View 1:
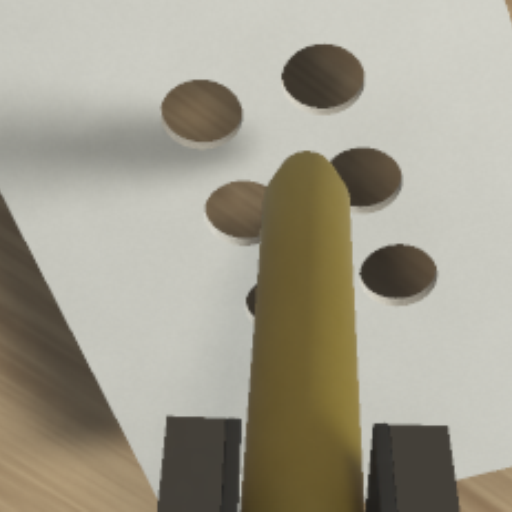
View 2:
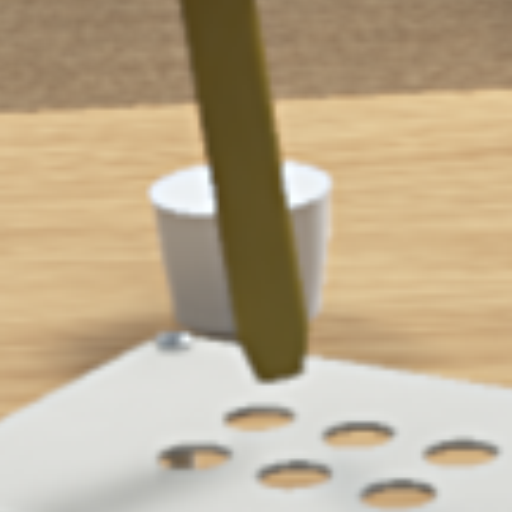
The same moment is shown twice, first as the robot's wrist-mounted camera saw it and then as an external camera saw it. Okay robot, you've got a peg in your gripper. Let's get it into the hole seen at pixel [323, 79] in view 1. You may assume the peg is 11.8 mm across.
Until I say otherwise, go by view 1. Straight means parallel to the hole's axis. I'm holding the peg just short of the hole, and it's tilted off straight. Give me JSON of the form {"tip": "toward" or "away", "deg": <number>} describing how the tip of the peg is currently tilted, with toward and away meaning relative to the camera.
{"tip": "away", "deg": 8}
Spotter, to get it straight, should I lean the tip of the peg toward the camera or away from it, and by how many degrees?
Toward the camera, 8°
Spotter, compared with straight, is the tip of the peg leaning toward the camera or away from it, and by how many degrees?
Away from the camera, 8°
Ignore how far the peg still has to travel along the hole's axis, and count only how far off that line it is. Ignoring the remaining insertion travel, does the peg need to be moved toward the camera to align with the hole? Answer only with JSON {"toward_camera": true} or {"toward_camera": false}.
{"toward_camera": true}
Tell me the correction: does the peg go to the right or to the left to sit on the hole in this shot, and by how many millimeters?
To the right, 3 millimeters
